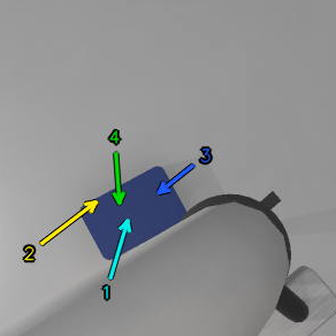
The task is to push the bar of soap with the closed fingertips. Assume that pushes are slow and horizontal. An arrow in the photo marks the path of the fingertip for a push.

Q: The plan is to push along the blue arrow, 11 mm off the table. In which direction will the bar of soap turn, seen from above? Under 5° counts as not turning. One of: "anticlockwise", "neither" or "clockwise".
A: neither

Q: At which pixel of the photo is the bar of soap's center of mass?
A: [134, 212]
